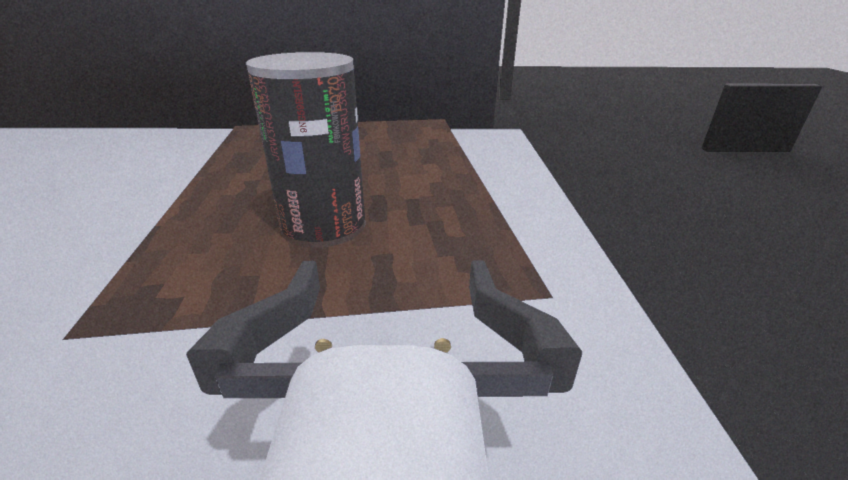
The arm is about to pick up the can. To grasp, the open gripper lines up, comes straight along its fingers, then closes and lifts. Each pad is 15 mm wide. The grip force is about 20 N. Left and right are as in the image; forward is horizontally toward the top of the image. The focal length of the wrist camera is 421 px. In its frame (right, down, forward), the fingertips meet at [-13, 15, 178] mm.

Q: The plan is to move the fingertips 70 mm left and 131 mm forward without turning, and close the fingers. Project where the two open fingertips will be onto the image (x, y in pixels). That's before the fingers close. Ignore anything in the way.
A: [256, 159] and [350, 160]

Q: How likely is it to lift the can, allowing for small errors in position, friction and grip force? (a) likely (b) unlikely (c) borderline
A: b

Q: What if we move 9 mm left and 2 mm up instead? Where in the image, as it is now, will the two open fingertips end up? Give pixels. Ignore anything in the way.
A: [297, 271] and [449, 271]

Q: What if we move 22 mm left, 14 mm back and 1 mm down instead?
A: [255, 298] and [418, 298]

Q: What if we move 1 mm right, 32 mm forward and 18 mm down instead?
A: [338, 266] and [463, 266]

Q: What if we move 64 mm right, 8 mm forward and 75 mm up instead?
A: [482, 86] and [667, 86]
